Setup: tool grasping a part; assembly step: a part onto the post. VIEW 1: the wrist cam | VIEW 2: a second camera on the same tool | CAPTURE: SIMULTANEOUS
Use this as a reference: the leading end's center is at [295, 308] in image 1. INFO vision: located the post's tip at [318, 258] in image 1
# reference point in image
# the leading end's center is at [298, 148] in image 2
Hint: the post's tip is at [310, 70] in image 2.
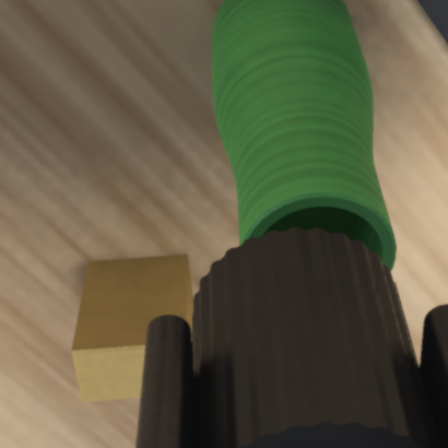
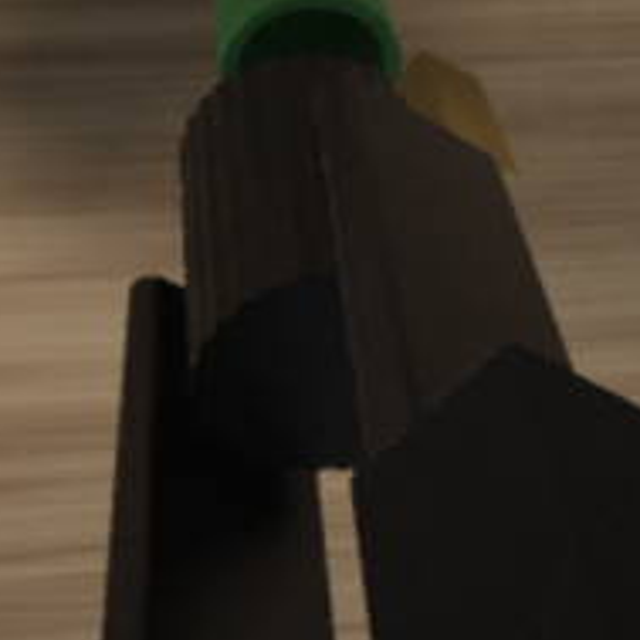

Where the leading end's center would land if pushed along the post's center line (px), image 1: [289, 258]
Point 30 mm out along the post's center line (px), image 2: [347, 261]
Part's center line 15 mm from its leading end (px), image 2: [317, 248]
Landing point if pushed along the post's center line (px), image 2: [289, 92]
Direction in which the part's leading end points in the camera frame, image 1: [-0.05, -0.48, 0.88]

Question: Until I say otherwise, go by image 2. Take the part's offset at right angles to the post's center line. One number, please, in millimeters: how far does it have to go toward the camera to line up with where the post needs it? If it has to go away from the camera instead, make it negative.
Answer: +2.9 mm

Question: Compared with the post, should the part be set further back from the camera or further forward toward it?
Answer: Further forward
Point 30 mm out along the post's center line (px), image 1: [346, 428]

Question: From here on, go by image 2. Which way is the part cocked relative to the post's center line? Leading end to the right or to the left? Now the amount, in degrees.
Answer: 1° left

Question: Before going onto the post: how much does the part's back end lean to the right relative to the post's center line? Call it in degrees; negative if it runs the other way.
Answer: 1
